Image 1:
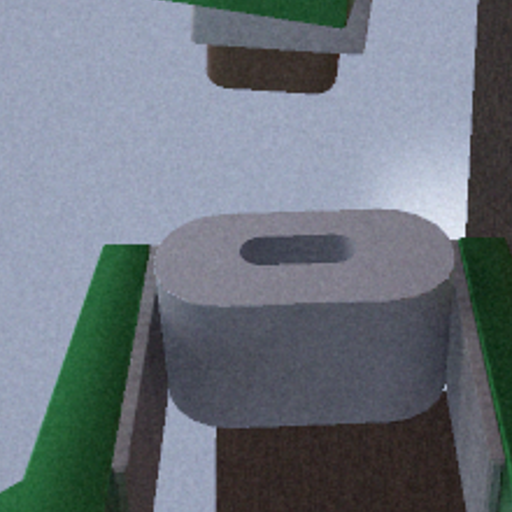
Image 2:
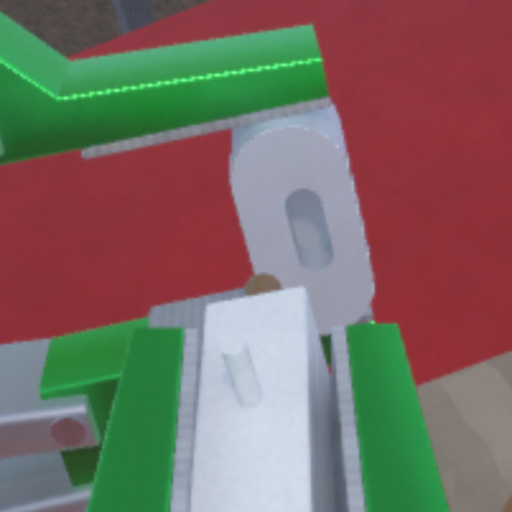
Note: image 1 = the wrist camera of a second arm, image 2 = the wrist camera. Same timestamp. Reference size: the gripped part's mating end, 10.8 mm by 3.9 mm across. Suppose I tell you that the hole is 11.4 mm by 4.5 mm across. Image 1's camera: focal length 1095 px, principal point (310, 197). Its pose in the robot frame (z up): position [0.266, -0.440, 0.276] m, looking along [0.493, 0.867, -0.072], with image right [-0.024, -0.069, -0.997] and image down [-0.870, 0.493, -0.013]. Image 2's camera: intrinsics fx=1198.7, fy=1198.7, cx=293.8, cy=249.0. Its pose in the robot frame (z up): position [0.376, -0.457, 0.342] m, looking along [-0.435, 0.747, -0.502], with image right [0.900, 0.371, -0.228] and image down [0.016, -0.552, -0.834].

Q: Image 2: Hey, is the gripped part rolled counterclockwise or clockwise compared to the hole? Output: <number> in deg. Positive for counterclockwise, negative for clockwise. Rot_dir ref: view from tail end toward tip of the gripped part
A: 0.1
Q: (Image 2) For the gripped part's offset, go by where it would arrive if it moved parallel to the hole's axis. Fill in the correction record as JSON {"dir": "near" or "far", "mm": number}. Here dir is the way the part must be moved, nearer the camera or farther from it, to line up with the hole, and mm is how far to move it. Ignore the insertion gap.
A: {"dir": "far", "mm": 1.2}
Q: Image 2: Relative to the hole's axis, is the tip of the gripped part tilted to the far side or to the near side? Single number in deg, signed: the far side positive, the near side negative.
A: -6.9
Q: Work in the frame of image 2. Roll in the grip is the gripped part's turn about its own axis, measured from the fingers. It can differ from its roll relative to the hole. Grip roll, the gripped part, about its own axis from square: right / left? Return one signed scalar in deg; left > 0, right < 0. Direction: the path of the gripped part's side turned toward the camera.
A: 13.0
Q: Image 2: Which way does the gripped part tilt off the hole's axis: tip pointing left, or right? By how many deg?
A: 1.9° right
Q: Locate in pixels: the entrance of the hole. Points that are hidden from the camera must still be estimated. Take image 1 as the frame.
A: (298, 249)
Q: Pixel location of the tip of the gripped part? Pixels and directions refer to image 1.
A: (270, 79)
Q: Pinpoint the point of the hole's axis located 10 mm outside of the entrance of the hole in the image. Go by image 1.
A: (296, 163)
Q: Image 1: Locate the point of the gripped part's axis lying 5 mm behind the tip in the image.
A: (275, 25)
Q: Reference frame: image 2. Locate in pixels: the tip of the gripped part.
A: (270, 312)
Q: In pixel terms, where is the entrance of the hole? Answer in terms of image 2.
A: (309, 230)
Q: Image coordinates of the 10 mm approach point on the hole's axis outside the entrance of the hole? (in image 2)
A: (313, 268)
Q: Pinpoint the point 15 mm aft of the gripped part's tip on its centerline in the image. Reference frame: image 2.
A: (269, 406)
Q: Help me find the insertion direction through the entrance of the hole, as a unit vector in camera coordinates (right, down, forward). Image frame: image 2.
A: [-0.03, -0.45, 0.89]
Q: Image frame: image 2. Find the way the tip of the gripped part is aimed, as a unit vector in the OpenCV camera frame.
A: [-0.01, -0.56, 0.83]
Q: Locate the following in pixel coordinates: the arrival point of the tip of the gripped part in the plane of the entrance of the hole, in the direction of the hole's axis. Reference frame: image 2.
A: (268, 224)
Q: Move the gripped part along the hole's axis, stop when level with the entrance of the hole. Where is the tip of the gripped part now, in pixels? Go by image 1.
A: (278, 281)
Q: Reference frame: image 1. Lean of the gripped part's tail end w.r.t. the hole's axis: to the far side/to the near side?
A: near side
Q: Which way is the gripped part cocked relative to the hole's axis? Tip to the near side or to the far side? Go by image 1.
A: far side
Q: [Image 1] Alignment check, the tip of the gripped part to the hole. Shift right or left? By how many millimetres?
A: 2.0 mm right
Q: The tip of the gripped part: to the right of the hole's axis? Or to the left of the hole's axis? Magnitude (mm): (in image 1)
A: 2.0 mm left
